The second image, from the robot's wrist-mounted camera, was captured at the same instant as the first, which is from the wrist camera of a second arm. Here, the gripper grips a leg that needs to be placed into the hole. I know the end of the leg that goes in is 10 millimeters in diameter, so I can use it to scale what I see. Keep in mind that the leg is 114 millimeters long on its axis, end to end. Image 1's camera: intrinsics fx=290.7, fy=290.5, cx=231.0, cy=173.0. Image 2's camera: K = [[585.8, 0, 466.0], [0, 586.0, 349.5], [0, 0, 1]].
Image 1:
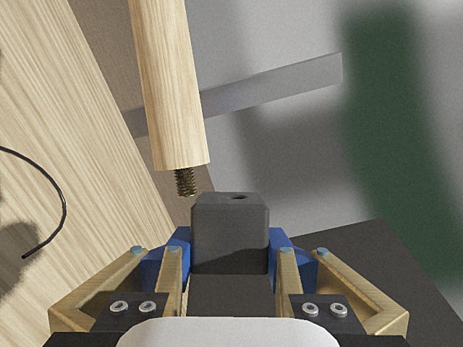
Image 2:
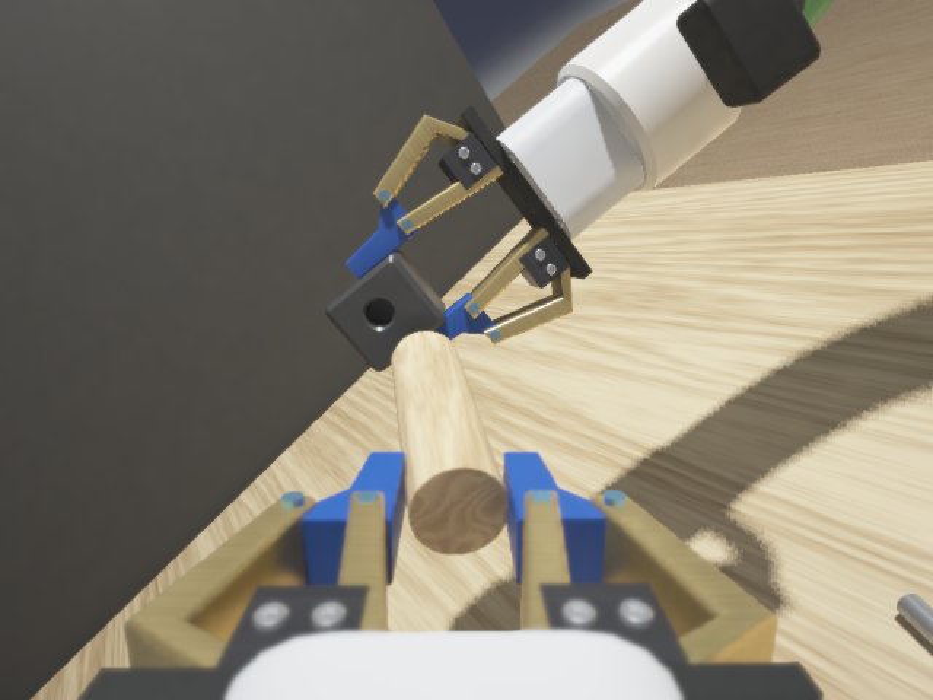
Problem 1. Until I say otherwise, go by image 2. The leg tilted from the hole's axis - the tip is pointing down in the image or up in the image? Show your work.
Tip at (422, 351)
50 mm back along its center line: (433, 400)
If it were straight, that would be at (415, 388)
The difference has a component of 13.1 px down in the image
At about 2.87 px/mm, that's 13.1 / 2.87 = 4.6 mm
Its back end leans asin(4.6 / 50) = 5° that way, so its tip points up in the image
=> up

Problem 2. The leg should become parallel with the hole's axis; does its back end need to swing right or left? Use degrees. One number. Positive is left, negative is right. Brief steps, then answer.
Tip at (422, 351)
50 mm back along its center line: (433, 400)
If it were straight, that would be at (415, 388)
The difference has a component of 18.6 px right
At about 3.01 px/mm, that's 18.6 / 3.01 = 6.2 mm
Its back end leans asin(6.2 / 50) = 7° that way, so its tip points left
=> +7

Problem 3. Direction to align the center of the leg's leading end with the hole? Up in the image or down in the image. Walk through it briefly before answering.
Tip at (422, 351), hole at (379, 314)
Gap along the axis ≈ 1.2 mm
Pushed straight in, it lands at (422, 350)
Its miss has a component of 36.5 px down in the image
Scale that way ≈ 2.37 px/mm
Offset = 36.5 / 2.37 = 15.4 mm
=> up
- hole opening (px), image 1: (234, 196)
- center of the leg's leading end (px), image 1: (187, 195)
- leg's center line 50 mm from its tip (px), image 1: (170, 91)
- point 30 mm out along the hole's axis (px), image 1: (235, 136)
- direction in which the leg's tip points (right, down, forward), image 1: [0.14, 0.98, 0.14]
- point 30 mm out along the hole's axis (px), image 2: (368, 329)
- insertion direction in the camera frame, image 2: [-0.02, -0.24, 0.97]
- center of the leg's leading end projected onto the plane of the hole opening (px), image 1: (187, 197)

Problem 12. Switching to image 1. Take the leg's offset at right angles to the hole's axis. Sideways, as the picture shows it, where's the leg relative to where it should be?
Too far left

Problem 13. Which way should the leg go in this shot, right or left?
It should go right.
